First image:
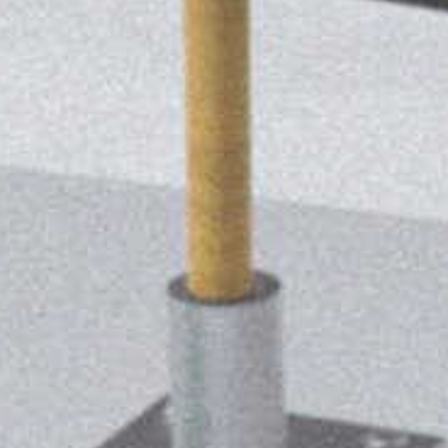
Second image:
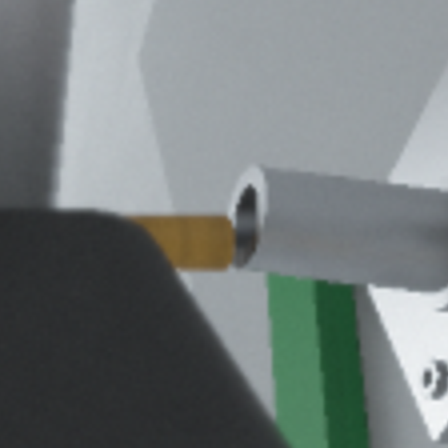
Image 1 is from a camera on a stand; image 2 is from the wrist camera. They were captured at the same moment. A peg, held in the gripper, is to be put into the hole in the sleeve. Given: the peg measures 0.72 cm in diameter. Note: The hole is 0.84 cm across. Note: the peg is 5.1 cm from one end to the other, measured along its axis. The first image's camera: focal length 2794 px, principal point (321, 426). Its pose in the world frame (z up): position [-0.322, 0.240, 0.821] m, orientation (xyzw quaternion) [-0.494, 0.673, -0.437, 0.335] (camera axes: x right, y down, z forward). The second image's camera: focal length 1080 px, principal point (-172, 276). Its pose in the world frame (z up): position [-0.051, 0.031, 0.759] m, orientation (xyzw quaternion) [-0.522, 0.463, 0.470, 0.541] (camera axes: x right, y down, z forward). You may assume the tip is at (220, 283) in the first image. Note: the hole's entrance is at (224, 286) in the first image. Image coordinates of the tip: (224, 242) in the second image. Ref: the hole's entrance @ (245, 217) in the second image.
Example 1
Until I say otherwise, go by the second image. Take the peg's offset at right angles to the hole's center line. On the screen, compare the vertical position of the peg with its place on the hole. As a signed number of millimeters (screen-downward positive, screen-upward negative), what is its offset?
+3.4 mm
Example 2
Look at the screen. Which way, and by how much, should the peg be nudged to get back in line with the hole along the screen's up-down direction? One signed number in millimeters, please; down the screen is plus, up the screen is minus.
-3.4 mm
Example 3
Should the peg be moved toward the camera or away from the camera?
toward the camera
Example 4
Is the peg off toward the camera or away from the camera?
away from the camera
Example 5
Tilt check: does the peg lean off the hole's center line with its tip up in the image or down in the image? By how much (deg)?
Up, 7 deg
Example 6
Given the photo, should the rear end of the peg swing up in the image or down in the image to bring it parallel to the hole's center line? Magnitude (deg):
Up, 7 deg
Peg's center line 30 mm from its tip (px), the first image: (216, 30)
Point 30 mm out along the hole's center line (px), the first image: (215, 26)
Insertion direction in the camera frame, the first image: [0.02, 0.92, 0.39]
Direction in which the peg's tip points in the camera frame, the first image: [-0.01, 0.87, 0.50]
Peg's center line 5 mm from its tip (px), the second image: (184, 242)
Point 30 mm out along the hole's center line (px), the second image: (5, 187)
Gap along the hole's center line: 1.7 mm
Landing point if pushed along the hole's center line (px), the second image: (238, 244)
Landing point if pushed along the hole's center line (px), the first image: (220, 297)
